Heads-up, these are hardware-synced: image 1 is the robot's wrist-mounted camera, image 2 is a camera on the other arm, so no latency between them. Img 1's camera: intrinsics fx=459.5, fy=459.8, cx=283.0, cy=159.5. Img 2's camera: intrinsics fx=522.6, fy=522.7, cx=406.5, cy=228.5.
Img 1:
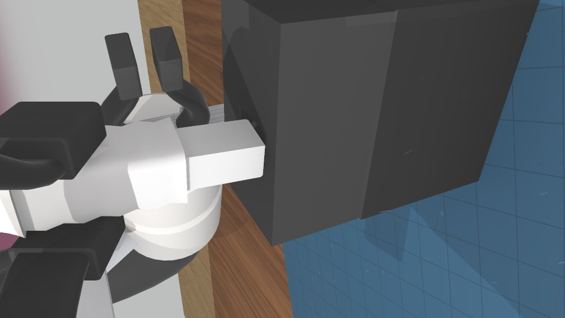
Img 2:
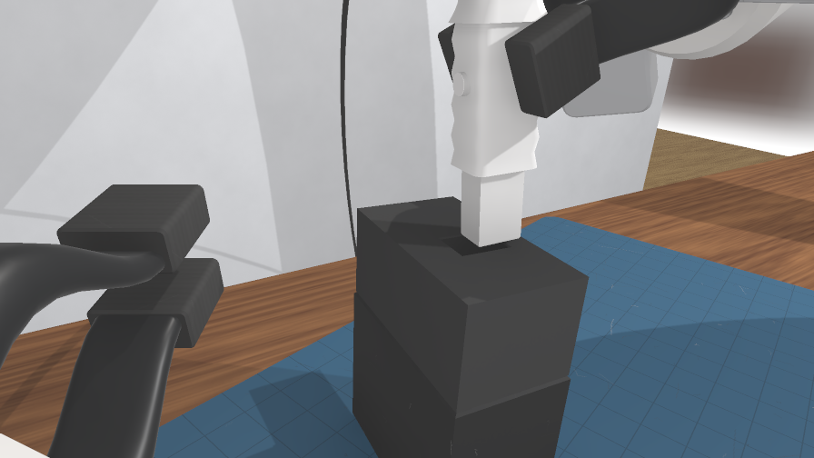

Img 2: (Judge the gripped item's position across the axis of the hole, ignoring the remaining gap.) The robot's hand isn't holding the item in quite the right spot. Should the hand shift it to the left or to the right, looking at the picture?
It should shift it to the left.

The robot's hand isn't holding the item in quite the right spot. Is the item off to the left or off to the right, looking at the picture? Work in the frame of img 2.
It's off to the right.

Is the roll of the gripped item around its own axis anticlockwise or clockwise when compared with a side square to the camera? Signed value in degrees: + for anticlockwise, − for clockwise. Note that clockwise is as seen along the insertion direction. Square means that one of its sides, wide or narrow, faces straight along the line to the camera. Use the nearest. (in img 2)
33.0

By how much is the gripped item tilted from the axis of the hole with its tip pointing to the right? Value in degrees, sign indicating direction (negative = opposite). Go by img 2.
4.2

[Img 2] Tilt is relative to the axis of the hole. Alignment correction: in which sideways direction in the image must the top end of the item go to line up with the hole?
Right

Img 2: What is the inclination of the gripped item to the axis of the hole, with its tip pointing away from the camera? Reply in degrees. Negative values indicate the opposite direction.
1.3

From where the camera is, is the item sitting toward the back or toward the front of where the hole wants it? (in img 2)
back

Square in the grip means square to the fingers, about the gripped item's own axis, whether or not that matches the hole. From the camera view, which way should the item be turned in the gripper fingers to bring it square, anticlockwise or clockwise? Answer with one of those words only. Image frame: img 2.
anticlockwise

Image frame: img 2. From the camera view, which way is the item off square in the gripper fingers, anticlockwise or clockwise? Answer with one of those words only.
clockwise

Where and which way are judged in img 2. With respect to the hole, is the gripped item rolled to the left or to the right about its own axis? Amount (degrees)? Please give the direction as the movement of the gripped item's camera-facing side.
Left, 3.3 degrees

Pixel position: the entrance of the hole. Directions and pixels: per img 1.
[250, 137]

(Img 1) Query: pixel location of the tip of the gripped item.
[255, 147]

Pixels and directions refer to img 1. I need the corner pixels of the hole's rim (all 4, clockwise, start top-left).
[239, 107], [262, 131], [262, 169], [240, 142]

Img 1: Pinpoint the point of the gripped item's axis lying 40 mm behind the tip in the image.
[97, 172]

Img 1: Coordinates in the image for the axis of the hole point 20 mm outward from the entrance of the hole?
[180, 152]

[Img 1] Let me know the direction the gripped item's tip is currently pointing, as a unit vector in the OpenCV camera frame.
[0.92, -0.16, 0.37]

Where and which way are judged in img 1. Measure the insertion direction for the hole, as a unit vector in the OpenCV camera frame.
[0.89, -0.22, 0.41]

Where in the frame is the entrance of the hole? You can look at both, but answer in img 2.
[474, 242]

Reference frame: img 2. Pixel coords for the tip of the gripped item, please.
[490, 236]

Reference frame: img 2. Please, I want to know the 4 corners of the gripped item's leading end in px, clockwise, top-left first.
[462, 234], [500, 226], [518, 238], [479, 247]

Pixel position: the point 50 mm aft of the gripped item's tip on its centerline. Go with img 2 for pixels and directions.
[497, 50]

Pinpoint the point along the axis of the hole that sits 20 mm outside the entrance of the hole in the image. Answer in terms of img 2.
[482, 173]

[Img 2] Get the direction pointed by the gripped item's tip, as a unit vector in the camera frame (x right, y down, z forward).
[0.03, 0.92, 0.39]

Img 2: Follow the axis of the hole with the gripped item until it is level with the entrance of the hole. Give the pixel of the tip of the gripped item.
[489, 239]

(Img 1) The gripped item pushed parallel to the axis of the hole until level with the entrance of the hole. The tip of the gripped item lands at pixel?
[258, 146]
